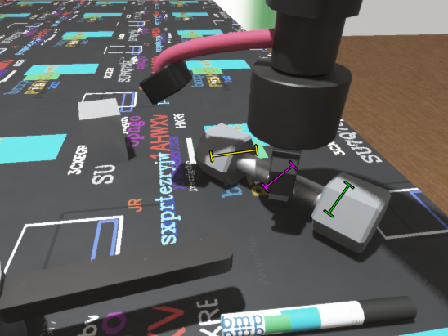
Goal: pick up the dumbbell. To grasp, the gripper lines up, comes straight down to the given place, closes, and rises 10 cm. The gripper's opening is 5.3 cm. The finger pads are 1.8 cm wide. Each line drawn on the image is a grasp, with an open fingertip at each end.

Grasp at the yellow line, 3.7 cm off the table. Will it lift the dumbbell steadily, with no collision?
No.
